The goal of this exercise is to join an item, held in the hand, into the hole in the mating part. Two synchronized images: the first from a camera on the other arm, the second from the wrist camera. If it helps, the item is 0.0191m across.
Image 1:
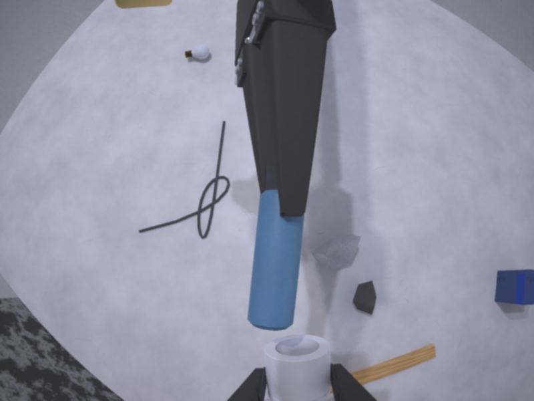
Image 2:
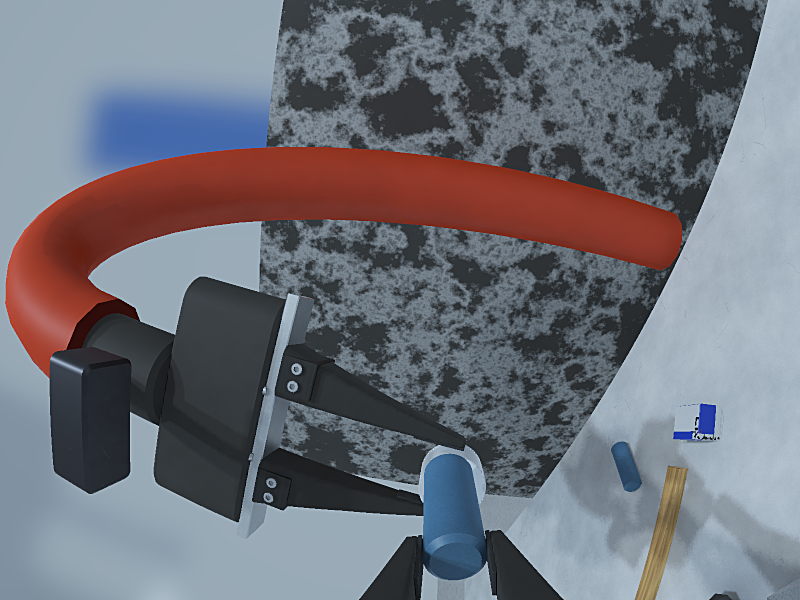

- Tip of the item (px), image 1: [269, 325]
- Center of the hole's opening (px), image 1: [297, 346]
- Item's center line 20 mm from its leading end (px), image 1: [274, 278]
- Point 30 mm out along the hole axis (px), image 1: [294, 281]
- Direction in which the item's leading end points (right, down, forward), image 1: [-0.10, 0.98, -0.14]
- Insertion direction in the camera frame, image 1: [0.07, 0.99, -0.08]
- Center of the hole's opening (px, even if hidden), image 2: [452, 488]
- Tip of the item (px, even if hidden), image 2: [448, 472]
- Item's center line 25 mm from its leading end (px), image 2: [451, 506]
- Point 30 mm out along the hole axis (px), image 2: [453, 516]
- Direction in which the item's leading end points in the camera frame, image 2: [0.06, -0.12, 0.99]
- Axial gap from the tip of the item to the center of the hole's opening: 12.7 mm
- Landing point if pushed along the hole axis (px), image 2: [447, 462]
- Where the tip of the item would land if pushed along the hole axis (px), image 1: [271, 352]
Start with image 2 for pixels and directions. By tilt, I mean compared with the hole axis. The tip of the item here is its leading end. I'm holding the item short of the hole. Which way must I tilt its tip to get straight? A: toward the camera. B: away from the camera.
B
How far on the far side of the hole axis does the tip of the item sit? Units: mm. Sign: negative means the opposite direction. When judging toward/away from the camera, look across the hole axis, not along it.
-11.9
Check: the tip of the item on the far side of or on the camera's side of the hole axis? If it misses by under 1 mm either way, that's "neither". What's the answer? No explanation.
Camera's side
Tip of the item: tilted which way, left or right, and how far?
2° to the left
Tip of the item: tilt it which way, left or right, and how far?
2° to the right
